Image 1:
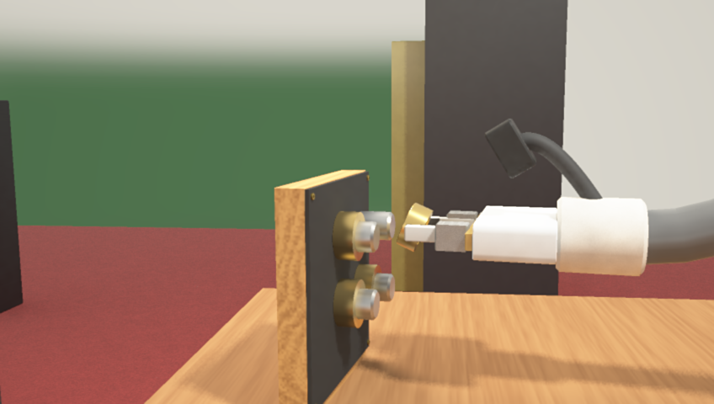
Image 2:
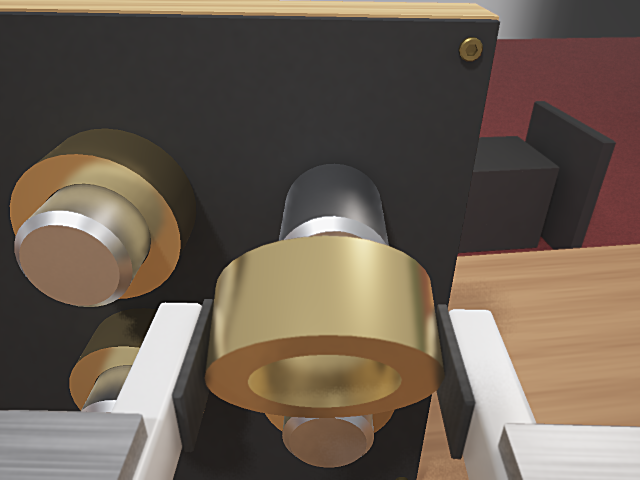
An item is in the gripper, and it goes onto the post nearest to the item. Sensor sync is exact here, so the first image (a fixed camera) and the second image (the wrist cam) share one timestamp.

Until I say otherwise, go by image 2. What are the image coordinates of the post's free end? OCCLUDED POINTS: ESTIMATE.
(333, 273)
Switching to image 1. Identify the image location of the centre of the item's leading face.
(406, 223)
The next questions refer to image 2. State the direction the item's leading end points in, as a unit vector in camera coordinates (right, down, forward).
[-0.01, -0.82, 0.57]
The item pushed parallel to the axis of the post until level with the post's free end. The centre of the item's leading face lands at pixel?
(324, 258)
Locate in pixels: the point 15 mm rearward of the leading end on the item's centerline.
(324, 376)
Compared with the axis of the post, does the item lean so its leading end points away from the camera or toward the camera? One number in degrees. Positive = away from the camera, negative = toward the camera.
-24
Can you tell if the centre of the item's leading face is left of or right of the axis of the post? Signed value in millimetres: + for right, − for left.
-1.8
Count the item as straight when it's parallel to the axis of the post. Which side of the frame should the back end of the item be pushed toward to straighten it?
Left
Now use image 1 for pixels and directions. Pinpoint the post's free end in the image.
(392, 226)
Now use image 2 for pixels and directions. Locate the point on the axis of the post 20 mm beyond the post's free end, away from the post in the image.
(333, 340)
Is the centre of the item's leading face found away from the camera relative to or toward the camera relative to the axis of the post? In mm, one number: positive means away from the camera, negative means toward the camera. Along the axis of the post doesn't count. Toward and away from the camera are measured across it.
-3.5
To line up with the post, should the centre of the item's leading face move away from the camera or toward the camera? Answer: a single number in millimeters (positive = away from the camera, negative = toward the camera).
3.5
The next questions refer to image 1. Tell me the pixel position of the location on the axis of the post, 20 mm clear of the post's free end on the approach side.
(415, 227)
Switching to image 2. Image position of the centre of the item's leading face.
(323, 296)
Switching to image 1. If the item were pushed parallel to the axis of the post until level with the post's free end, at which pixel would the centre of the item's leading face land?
(392, 222)
